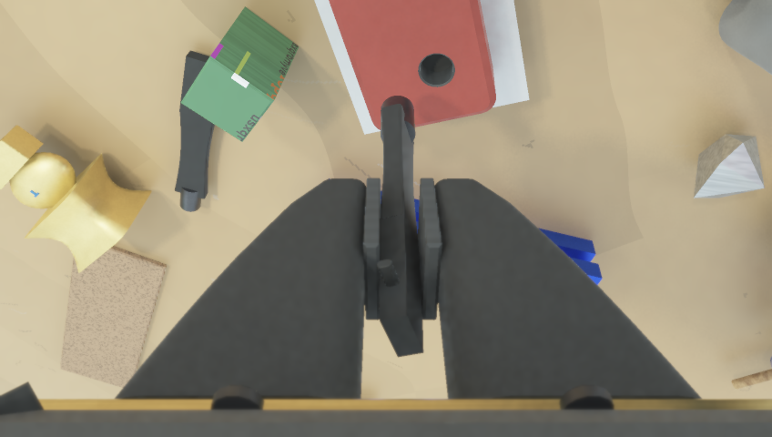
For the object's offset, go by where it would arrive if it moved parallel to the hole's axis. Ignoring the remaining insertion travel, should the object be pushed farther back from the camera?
No.

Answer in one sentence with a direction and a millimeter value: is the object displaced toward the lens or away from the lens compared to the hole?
It is displaced 3.7 mm away from the lens.

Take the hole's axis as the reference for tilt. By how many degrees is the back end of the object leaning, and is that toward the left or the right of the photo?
5°, toward the right.

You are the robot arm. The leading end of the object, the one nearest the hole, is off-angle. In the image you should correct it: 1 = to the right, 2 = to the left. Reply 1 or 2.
1

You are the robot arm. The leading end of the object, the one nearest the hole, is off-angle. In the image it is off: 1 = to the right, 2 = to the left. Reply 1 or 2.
2

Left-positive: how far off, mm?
8.6 mm

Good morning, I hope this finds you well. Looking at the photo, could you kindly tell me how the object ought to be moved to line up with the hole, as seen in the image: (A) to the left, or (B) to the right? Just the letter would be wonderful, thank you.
B
